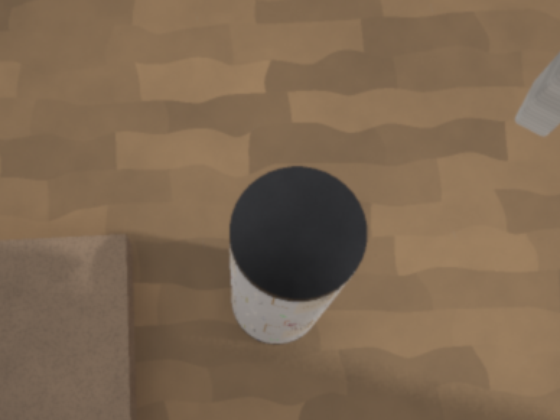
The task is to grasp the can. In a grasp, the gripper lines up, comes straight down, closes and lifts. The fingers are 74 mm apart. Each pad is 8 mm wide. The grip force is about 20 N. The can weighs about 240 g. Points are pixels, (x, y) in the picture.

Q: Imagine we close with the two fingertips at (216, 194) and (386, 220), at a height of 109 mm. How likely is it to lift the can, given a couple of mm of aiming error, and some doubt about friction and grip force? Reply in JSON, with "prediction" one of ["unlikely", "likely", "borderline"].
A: {"prediction": "borderline"}
